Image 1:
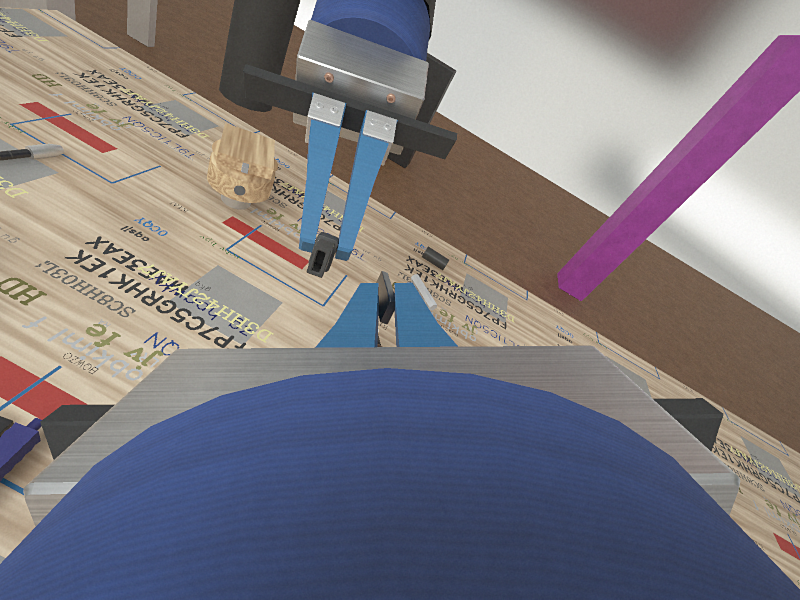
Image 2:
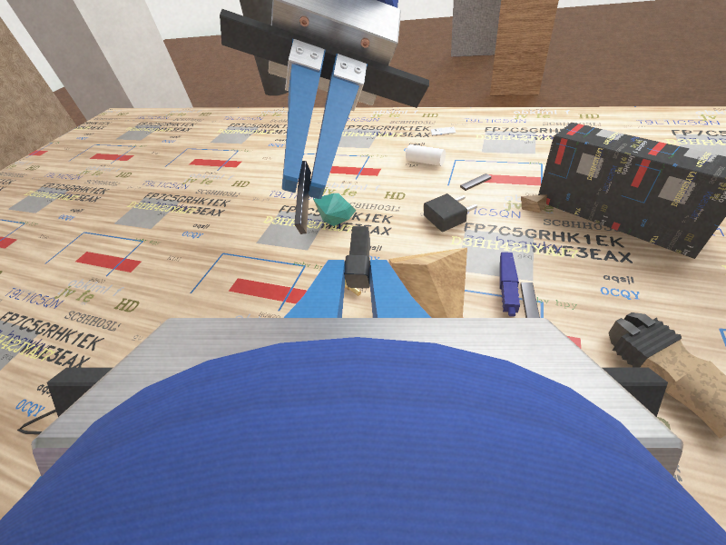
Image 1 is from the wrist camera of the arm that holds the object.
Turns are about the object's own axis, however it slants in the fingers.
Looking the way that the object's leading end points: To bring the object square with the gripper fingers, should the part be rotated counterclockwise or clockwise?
Counterclockwise
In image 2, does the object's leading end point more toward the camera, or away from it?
Toward
